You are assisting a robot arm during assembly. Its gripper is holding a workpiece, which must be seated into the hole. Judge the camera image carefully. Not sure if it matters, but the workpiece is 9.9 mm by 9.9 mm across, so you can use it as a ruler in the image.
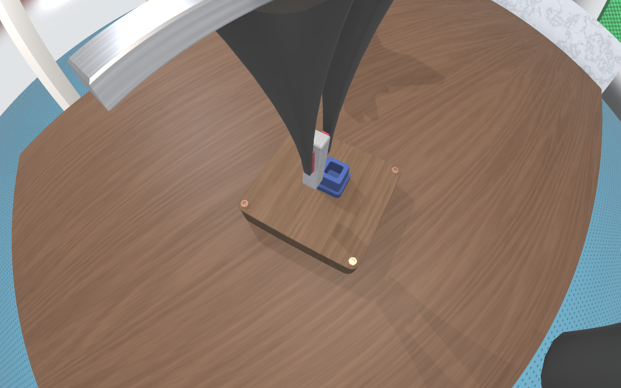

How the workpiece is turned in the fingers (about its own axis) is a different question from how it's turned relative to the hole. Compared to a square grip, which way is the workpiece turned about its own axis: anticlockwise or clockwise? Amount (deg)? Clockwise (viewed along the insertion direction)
Anticlockwise, 5 degrees
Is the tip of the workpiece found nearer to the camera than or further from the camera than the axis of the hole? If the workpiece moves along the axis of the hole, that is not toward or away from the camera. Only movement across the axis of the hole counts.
Nearer
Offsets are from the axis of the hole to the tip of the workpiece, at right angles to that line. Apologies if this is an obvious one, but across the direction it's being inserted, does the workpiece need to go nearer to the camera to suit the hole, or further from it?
further
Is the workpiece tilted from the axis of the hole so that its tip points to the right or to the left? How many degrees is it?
Left, 4 degrees
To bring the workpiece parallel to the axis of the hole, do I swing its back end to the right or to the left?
Left
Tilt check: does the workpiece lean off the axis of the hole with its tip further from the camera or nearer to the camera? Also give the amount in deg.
Nearer, 3 degrees
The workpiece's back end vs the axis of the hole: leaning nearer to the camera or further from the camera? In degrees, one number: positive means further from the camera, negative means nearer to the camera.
+3
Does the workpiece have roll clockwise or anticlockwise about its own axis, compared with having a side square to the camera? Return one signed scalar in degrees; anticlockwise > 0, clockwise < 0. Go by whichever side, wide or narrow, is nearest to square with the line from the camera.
-24
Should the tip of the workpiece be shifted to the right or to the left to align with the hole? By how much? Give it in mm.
Right, 13.7 mm
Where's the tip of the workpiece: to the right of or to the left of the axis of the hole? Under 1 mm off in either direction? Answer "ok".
Left
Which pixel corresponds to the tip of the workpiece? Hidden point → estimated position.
(312, 181)
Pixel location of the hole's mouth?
(334, 169)
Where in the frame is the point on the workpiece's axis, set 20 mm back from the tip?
(314, 162)
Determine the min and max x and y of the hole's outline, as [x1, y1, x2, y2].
[323, 160, 344, 178]
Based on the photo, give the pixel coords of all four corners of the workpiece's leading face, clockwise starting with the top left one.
(309, 173), (321, 179), (314, 189), (303, 182)
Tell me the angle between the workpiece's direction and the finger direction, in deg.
5 degrees
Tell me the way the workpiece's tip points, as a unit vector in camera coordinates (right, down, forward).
[-0.06, 0.49, 0.87]
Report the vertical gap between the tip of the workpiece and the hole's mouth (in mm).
8.7 mm
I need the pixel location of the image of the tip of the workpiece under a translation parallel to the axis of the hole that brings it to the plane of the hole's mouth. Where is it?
(312, 187)
